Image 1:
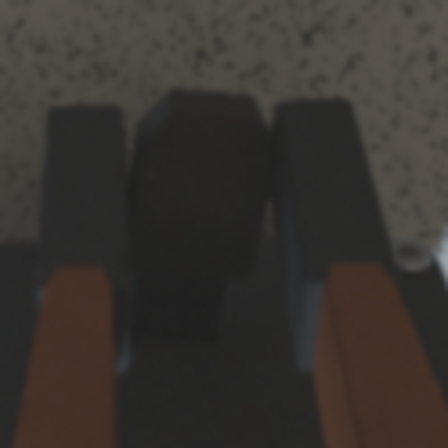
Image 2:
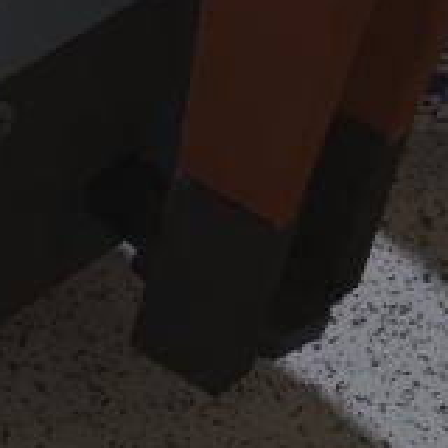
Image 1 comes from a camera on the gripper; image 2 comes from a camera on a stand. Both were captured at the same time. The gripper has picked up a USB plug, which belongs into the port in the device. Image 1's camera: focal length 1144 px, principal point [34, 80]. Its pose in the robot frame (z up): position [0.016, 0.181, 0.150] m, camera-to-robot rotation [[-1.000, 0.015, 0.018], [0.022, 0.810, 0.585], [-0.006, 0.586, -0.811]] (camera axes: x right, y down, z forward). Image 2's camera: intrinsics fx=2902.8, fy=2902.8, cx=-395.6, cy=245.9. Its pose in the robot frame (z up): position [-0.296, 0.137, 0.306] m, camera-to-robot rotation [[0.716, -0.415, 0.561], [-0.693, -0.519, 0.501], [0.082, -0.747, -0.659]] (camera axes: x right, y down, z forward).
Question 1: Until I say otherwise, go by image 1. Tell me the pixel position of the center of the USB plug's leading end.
[172, 320]
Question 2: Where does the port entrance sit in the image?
[172, 328]
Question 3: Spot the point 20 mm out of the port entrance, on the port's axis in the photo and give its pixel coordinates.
[180, 223]
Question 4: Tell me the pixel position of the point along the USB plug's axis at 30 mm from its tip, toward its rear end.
[204, 148]
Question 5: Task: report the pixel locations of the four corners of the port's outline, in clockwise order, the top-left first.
[127, 315], [215, 314], [219, 342], [129, 343]
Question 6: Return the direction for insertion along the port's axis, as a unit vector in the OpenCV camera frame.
[0.02, 0.81, 0.59]
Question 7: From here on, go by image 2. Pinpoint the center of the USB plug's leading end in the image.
[115, 182]
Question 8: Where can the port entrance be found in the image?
[111, 176]
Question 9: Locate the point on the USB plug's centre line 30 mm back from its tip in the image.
[265, 305]
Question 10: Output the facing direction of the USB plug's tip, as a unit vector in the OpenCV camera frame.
[-0.62, -0.59, 0.52]
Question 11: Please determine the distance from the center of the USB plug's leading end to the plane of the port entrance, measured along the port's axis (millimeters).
0.8 mm
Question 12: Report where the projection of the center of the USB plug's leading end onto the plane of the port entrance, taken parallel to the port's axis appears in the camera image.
[110, 180]
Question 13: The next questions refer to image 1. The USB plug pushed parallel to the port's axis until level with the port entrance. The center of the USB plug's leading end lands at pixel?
[172, 324]
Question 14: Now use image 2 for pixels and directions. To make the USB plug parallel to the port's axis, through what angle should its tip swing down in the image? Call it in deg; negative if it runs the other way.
6
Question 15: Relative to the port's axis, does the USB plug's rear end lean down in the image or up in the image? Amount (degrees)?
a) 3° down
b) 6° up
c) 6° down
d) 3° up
c
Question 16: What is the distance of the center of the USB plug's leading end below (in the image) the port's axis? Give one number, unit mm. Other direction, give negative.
0.5
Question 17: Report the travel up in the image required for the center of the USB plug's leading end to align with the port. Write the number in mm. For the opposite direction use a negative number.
0.5
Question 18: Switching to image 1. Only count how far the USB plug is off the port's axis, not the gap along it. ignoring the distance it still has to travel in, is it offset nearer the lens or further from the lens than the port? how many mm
further from the lens, 0.7 mm
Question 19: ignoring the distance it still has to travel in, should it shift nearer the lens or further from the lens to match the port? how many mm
nearer the lens, 0.7 mm
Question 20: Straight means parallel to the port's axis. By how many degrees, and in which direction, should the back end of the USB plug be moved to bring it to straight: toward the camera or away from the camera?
4°, toward the camera
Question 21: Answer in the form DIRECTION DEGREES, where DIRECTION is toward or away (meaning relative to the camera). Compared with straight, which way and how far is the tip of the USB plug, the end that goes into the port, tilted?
toward 4
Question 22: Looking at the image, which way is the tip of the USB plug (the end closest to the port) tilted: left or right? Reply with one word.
left
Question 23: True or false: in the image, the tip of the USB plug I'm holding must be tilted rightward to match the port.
True
